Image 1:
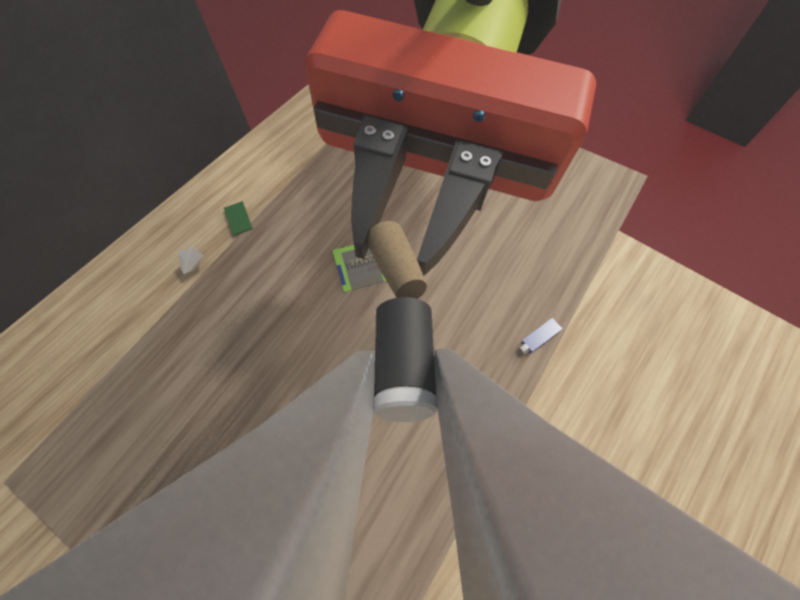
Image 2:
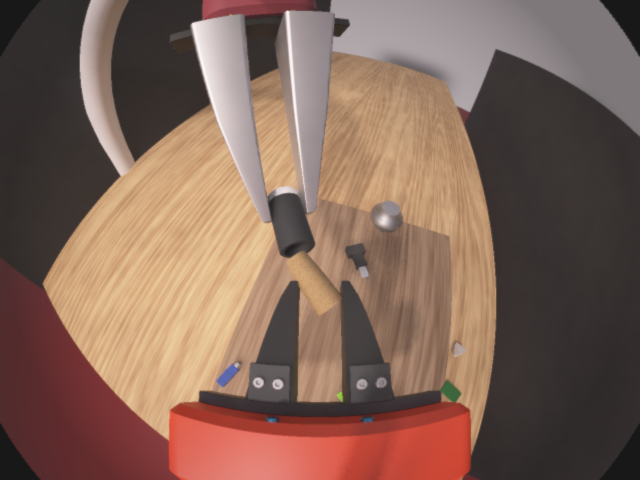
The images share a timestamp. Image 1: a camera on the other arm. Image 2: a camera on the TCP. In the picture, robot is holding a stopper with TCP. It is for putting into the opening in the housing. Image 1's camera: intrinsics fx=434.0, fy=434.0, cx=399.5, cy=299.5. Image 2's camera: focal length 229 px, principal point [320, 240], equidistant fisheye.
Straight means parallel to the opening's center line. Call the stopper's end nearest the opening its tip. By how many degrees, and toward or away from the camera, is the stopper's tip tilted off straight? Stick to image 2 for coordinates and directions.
10 degrees, toward the camera.
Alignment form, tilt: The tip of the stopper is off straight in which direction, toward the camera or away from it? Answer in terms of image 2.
The tip is off straight by 10° toward the camera.
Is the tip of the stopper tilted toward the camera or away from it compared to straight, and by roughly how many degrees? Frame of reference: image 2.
Toward the camera, 10°
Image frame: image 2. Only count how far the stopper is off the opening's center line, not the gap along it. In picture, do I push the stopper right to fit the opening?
Yes
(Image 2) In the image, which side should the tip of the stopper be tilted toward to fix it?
Right
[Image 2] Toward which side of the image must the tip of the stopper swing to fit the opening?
Right
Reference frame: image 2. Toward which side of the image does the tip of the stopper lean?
Left
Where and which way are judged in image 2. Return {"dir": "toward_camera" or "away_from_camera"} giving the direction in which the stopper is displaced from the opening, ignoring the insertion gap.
{"dir": "toward_camera"}
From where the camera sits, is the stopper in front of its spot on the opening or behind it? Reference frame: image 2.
in front
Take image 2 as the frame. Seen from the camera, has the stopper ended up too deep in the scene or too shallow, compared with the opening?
Too shallow
